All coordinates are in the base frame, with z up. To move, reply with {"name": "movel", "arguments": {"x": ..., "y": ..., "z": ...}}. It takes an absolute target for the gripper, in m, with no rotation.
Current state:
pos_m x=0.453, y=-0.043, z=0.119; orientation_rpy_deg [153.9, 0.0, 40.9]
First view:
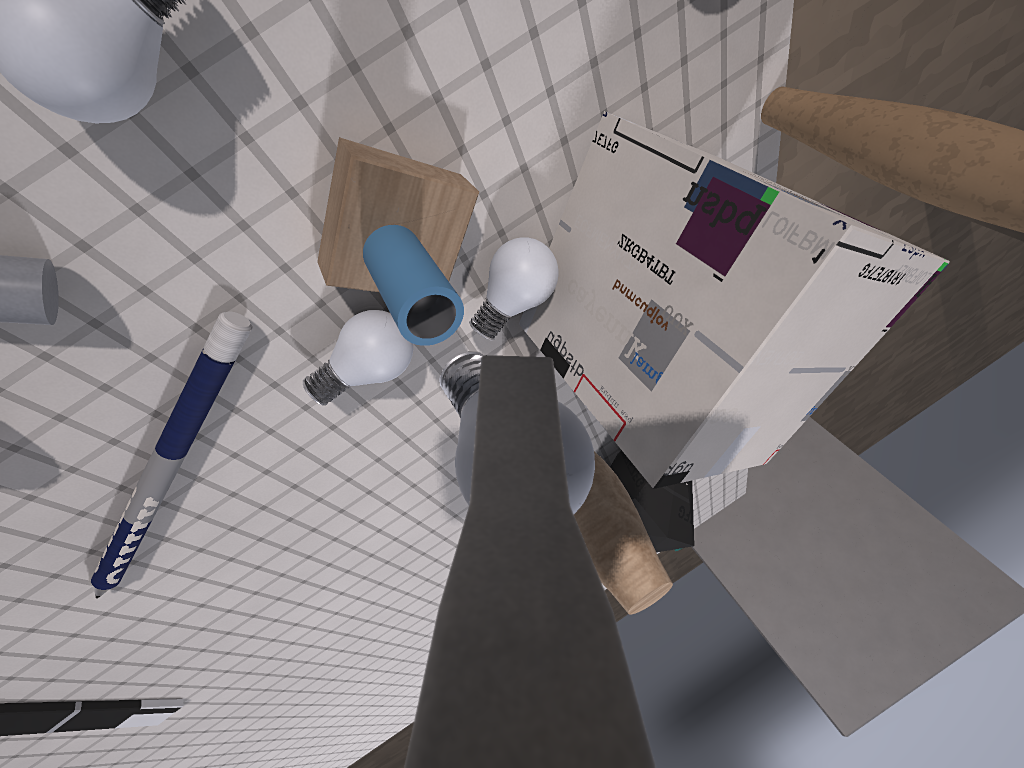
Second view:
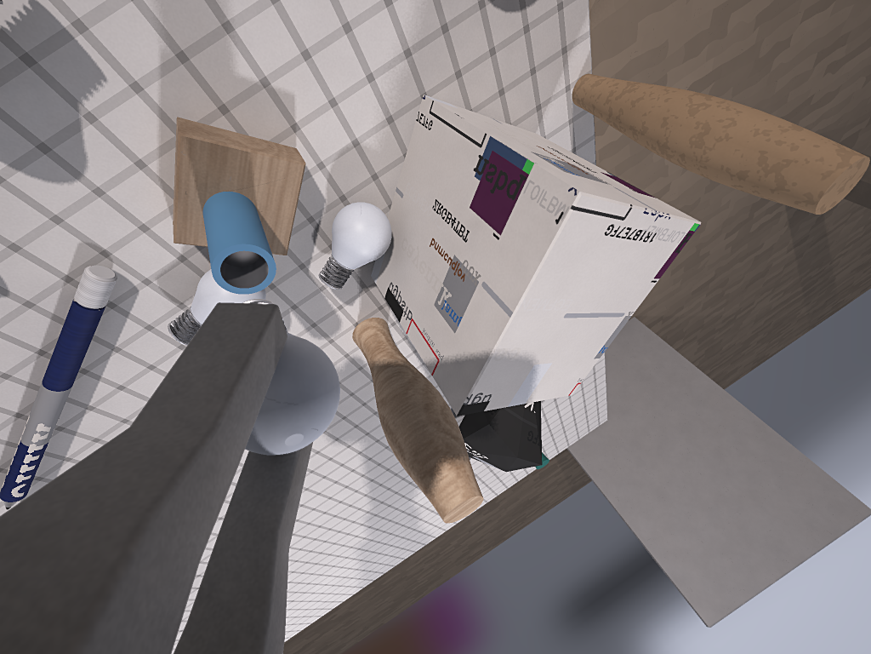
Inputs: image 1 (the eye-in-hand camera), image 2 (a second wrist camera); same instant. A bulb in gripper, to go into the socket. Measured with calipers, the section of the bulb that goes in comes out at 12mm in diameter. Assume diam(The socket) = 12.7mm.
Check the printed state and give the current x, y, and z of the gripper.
x=0.453, y=-0.043, z=0.119
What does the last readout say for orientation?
[153.9, 0.0, 40.9]
